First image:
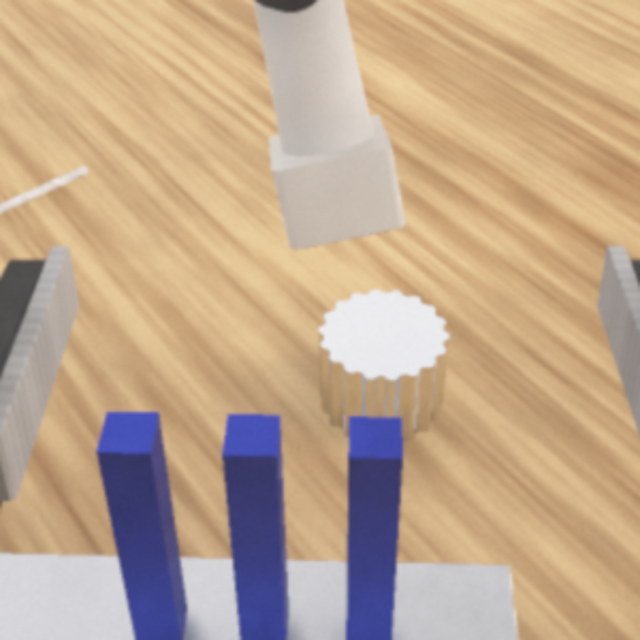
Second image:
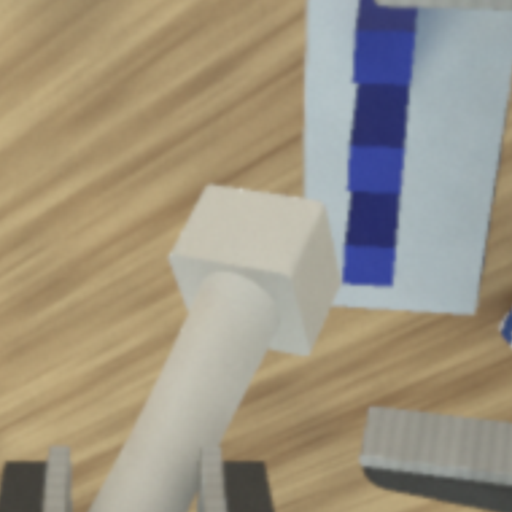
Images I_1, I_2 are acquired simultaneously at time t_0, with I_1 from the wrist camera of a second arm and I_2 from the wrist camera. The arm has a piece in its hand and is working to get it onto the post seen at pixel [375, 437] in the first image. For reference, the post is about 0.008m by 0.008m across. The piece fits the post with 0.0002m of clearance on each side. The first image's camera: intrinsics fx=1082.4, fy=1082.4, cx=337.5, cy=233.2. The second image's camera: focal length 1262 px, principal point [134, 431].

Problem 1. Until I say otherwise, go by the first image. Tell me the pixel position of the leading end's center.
[343, 219]
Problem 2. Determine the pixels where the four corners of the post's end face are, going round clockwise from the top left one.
[349, 416], [402, 417], [403, 458], [348, 457]
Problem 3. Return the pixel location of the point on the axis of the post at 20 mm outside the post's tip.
[379, 338]
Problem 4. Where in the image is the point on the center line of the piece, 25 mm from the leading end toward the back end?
[306, 42]
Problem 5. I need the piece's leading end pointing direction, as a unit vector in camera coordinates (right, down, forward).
[0.19, 0.90, 0.38]
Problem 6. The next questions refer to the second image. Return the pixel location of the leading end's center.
[275, 235]
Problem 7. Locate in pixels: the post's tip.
[383, 57]
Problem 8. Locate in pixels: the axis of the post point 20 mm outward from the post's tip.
[373, 145]
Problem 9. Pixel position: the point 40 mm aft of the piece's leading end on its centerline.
[142, 506]
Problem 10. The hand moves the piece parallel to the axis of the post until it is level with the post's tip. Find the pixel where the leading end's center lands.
[301, 88]
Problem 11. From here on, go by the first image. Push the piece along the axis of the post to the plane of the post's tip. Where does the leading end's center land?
[342, 382]
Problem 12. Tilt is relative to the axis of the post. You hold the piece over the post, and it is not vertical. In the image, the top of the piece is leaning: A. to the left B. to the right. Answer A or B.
A
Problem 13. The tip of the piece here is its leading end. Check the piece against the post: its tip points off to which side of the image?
Right
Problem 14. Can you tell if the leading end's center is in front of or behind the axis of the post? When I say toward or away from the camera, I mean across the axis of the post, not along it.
behind
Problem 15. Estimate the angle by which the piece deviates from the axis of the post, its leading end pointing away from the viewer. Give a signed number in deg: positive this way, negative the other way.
-15
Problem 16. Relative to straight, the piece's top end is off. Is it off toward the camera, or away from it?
away
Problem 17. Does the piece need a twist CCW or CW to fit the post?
It needs an 8° twist CW.
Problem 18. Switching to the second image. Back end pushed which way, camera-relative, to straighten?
Toward the camera.
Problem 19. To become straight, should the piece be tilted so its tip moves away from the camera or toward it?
It should be tilted so its tip moves away from the camera.
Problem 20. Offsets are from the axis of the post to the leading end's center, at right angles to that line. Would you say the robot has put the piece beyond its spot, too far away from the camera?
Yes
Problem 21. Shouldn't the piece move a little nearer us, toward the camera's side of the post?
Yes
